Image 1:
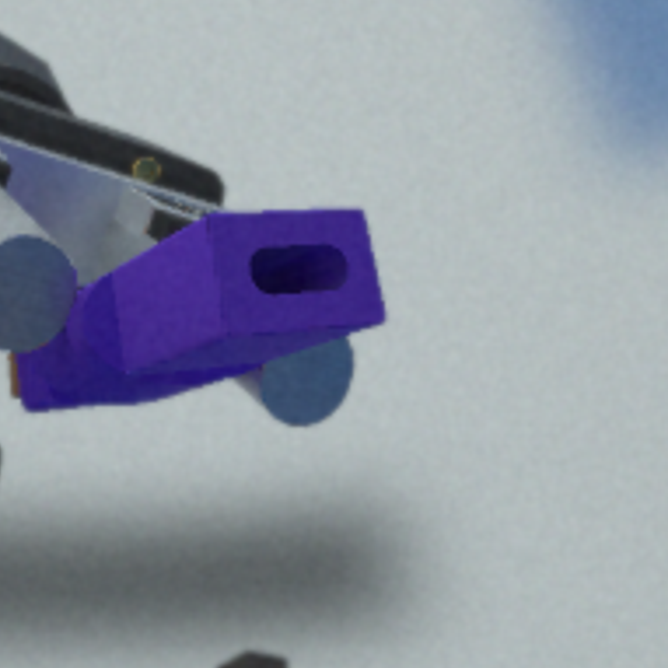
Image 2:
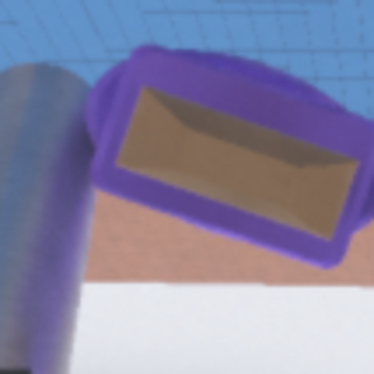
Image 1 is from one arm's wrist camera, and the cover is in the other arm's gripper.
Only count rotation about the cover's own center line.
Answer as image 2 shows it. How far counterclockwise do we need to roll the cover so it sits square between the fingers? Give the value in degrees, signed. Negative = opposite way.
19
